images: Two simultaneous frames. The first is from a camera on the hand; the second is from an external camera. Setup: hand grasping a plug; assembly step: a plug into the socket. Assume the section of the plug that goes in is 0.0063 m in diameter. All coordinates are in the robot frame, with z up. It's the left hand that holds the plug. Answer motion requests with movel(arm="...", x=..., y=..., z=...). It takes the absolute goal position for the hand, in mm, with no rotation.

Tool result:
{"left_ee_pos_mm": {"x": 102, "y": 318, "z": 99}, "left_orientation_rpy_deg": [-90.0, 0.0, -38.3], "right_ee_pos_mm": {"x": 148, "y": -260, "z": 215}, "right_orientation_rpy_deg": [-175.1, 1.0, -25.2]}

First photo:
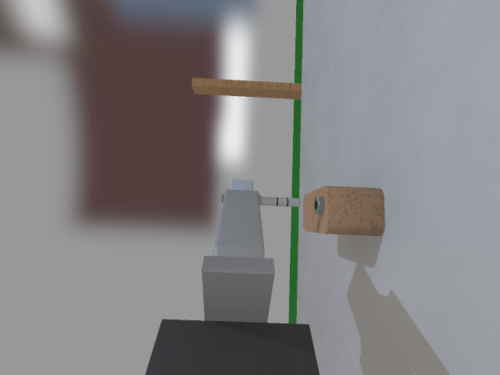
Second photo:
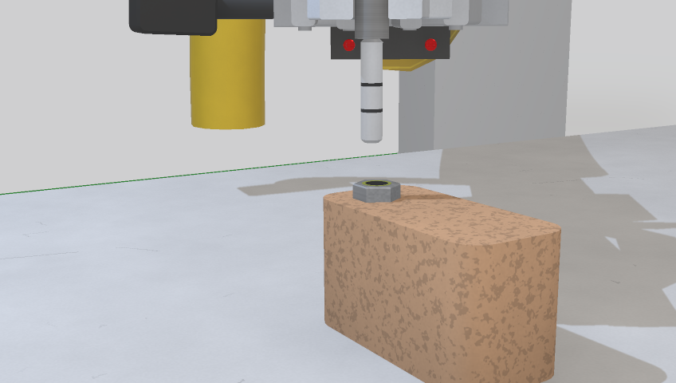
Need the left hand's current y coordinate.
318

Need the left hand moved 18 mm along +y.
movel(arm="left", x=102, y=336, z=99)
